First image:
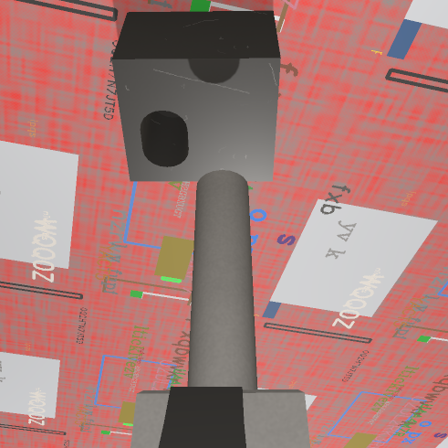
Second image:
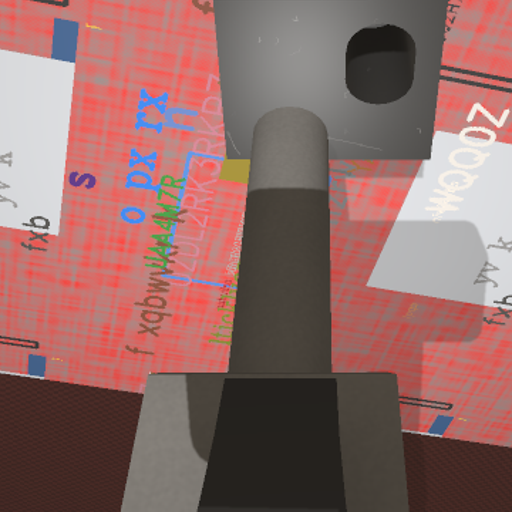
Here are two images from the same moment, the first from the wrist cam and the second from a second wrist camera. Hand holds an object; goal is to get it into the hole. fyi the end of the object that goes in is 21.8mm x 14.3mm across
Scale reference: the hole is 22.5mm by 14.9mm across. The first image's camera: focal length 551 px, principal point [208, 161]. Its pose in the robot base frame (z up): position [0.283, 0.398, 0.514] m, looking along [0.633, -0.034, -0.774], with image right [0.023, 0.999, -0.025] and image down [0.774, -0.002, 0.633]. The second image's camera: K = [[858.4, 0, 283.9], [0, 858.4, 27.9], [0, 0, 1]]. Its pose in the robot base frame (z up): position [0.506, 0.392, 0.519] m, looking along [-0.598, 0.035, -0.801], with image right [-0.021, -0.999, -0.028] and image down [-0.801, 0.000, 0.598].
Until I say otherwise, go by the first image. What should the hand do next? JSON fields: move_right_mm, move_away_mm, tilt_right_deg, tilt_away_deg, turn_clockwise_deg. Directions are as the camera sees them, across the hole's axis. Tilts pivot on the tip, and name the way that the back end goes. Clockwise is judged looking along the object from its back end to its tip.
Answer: {"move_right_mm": -18.5, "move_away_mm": 1.8, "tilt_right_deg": -1, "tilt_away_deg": -5, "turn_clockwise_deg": 2}

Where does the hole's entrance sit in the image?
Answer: [164, 139]

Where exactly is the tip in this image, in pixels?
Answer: [222, 196]

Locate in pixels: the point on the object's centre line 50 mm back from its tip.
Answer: [223, 370]

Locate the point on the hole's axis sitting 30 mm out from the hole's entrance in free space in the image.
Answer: [155, 205]

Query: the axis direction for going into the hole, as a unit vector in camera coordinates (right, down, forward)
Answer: [0.02, -0.63, 0.77]

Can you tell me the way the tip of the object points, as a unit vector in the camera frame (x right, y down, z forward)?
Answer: [0.02, -0.70, 0.71]

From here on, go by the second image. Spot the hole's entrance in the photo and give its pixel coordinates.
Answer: [380, 65]

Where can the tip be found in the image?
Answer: [291, 151]

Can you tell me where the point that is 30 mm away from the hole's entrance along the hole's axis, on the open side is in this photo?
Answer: [389, 166]

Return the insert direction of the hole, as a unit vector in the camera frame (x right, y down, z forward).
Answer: [0.03, -0.60, 0.80]

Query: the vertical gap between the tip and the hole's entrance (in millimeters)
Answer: 26 mm

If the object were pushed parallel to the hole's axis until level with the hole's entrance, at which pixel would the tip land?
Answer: [294, 65]

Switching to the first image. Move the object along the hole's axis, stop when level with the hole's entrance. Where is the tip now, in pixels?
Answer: [223, 139]
